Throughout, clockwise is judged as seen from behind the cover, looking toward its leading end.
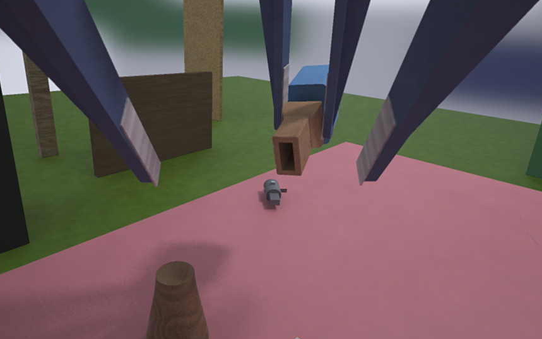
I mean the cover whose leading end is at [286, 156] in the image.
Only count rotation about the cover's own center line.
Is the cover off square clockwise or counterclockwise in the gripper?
Clockwise
